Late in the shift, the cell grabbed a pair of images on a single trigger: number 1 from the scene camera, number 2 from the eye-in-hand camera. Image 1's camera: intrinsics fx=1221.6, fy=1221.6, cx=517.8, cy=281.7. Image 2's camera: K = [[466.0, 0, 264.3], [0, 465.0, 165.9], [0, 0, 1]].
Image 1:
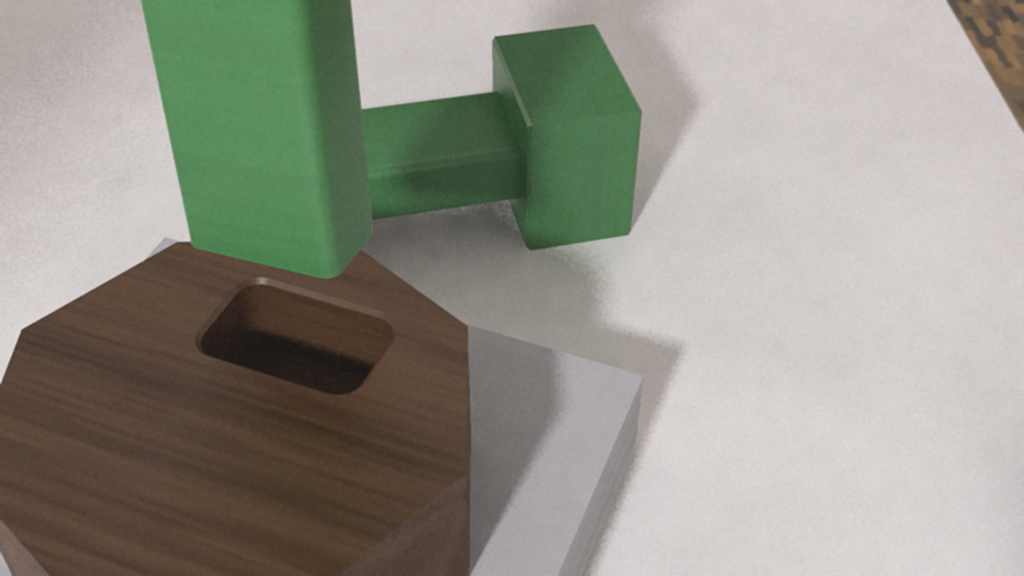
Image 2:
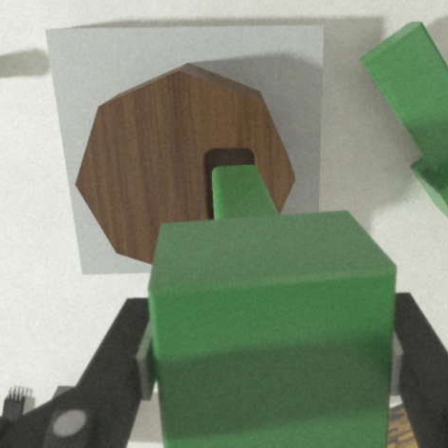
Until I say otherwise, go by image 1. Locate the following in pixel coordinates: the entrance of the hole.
(296, 333)
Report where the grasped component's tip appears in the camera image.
(282, 236)
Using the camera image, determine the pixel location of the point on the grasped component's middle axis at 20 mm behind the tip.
(268, 145)
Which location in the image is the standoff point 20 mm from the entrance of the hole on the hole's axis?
(284, 260)
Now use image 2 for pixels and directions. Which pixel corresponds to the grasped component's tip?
(236, 203)
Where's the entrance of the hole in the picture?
(231, 187)
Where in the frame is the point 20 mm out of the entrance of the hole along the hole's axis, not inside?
(229, 204)
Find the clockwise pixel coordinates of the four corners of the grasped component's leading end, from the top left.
(211, 166), (257, 164), (260, 238), (215, 242)
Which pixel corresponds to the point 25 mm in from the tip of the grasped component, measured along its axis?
(242, 227)
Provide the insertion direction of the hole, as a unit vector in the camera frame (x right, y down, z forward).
[-0.04, -0.31, 0.95]
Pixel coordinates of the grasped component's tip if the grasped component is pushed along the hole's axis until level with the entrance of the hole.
(237, 184)
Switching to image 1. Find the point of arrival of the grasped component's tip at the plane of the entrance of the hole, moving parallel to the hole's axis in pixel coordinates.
(296, 322)
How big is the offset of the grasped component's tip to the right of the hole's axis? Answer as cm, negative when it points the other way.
+0.04
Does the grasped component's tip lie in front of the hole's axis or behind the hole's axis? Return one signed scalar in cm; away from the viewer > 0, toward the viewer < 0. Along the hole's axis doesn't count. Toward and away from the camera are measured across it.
+0.32
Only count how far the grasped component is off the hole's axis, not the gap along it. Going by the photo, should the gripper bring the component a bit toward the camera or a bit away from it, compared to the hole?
A bit toward the camera, 3.2 mm.
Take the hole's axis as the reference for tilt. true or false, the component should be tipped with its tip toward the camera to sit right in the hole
false
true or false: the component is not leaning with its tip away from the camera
true
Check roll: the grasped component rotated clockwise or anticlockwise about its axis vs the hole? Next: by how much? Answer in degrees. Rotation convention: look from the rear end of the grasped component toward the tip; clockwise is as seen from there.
0 deg
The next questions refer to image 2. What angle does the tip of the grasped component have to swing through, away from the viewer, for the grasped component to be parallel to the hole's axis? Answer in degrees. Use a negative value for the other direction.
-4
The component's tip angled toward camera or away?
away
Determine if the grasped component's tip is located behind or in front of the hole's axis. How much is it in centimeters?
0.18 cm in front
